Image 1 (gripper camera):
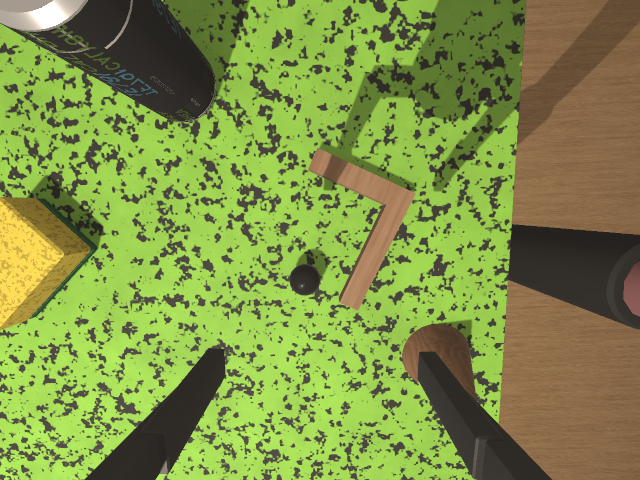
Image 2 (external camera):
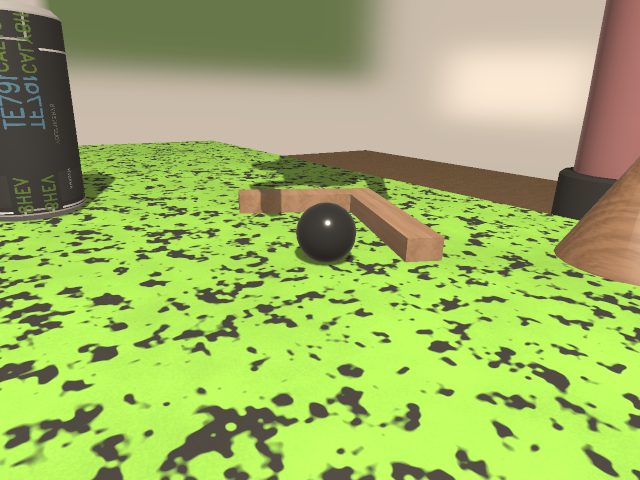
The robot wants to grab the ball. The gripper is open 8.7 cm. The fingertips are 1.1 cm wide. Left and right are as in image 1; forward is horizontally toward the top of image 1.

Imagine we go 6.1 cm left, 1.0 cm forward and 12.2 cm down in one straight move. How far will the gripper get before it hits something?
About 12.0 cm
